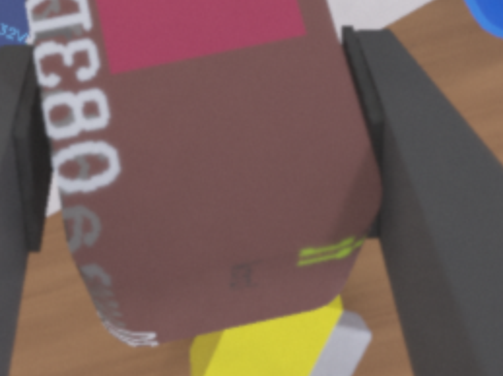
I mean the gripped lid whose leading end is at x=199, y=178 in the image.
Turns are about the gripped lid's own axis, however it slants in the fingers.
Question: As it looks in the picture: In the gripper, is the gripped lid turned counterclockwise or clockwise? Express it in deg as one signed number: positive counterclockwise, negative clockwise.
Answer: +10

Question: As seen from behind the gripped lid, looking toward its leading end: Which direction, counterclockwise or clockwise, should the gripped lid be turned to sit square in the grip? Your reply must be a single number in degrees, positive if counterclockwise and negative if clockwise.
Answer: -10

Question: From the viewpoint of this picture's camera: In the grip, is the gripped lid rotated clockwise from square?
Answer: no
